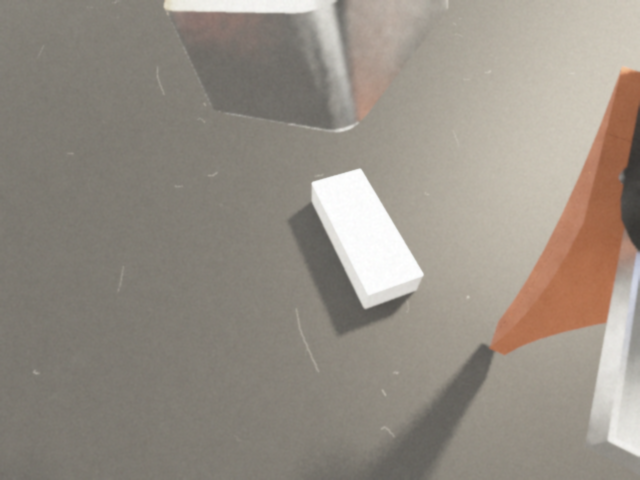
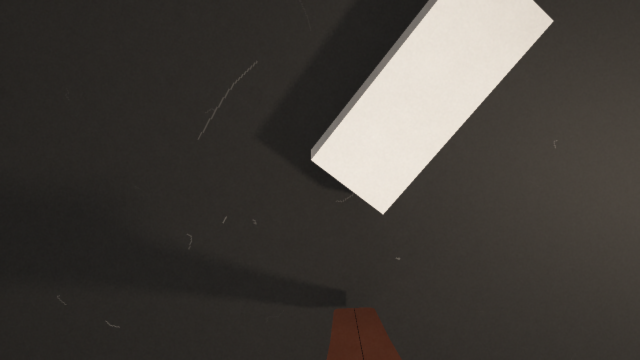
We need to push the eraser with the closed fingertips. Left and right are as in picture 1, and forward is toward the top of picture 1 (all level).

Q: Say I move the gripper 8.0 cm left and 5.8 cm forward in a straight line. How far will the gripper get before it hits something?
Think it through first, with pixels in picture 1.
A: Path of the gripper's tip: (499, 339) to (293, 213)
Height above the table: 0.5 cm to 0.5 cm
After 3.4 cm, a finger hits the eraser at (421, 274).
Answer: About 3.4 cm
